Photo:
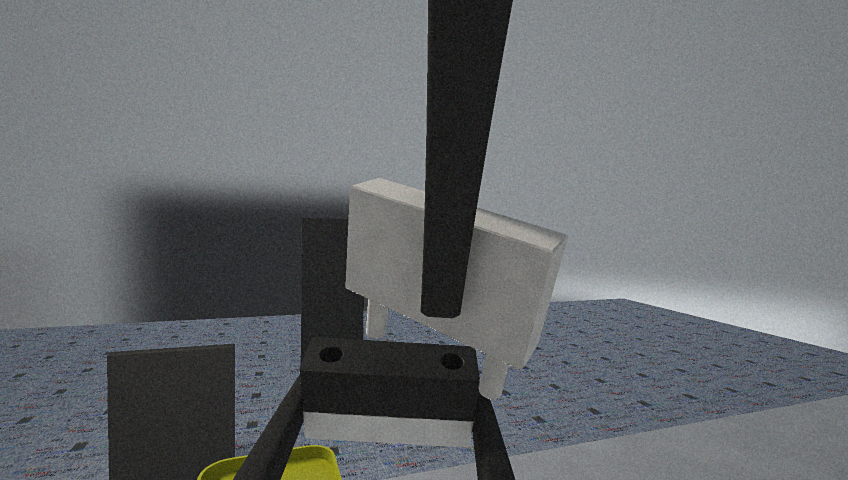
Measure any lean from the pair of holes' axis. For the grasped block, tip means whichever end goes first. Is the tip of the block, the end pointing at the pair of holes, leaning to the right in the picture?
No
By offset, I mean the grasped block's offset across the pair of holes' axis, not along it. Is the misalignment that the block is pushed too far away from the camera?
No
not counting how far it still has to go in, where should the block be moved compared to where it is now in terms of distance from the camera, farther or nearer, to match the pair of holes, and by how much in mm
farther, 10.2 mm
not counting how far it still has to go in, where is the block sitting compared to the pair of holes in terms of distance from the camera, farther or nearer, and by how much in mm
nearer, 10.2 mm
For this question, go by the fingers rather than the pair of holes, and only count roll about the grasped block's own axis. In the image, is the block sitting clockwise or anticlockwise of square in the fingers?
clockwise
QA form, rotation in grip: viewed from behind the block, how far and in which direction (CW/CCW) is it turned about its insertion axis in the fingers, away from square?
31.0° CW
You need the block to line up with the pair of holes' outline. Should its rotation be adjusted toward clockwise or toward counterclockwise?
It should be adjusted toward counterclockwise.
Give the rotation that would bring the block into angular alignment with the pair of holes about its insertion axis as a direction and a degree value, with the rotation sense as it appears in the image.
anticlockwise 31.0 deg
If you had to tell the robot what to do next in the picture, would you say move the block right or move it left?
I'd say move it left.
